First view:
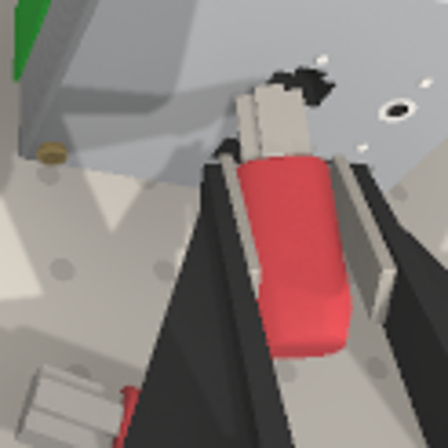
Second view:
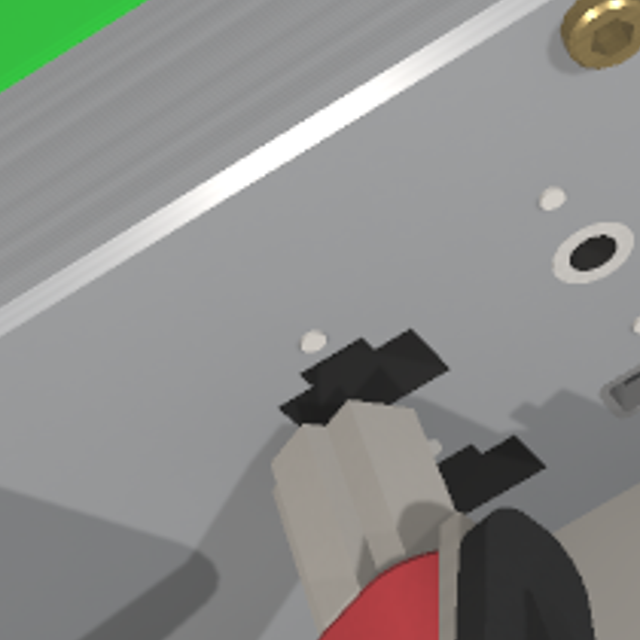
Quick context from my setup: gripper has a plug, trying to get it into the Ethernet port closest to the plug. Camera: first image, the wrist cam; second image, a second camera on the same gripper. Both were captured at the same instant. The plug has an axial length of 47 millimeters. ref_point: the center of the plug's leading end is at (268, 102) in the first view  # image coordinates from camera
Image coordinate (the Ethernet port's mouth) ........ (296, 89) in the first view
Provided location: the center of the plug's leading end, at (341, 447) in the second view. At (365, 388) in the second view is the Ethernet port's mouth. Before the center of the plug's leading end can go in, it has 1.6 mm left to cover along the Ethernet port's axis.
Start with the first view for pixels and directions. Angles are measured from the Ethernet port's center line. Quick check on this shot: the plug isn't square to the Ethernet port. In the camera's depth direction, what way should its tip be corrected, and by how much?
Away from the camera, 2°
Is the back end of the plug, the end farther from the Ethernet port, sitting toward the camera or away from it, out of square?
Away from it
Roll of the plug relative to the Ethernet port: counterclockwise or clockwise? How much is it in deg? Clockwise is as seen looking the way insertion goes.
Counterclockwise, 28°
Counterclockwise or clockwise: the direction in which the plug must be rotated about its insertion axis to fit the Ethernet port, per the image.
clockwise
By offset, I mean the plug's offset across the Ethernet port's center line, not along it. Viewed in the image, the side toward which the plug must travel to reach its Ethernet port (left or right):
Right
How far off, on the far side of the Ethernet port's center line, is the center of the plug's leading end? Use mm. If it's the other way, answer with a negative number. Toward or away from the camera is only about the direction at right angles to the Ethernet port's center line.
0
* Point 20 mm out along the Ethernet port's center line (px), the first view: (313, 182)
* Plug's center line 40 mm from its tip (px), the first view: (296, 306)
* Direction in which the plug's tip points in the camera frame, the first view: [-0.02, -0.87, 0.50]
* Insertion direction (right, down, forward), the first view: [-0.02, -0.85, 0.53]
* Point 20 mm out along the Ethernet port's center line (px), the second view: (444, 607)
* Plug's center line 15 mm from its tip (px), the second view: (401, 611)
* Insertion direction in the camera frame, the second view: [-0.32, -0.65, 0.69]
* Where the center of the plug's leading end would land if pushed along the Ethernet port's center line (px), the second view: (336, 431)
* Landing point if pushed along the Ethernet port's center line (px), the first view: (267, 95)
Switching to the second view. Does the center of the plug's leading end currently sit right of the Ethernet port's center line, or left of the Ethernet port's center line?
Left
